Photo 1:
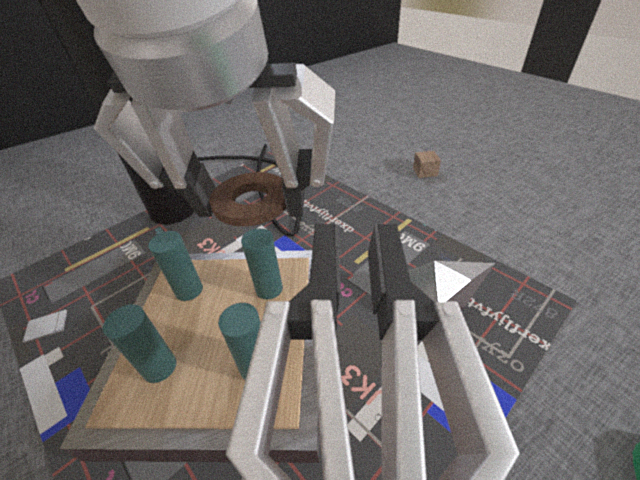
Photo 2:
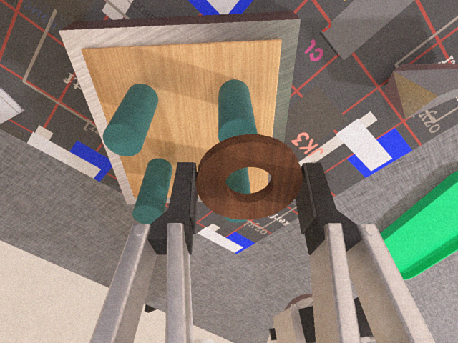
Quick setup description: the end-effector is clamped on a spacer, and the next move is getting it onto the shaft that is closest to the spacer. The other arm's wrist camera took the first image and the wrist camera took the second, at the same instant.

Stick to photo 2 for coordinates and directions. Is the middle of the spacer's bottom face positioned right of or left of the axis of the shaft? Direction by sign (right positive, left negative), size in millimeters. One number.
3.2
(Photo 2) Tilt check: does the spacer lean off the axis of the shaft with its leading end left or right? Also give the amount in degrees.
0°
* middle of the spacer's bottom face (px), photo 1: (251, 201)
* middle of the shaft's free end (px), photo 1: (256, 238)
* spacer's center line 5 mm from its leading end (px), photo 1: (250, 195)
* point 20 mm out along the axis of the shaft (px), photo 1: (251, 218)
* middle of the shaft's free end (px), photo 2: (237, 136)
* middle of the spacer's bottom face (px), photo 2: (247, 176)
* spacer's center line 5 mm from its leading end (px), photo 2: (248, 183)
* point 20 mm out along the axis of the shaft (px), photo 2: (239, 156)
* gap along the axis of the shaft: 35.6 mm
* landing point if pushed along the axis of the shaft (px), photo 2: (243, 138)
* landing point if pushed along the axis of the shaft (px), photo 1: (260, 239)
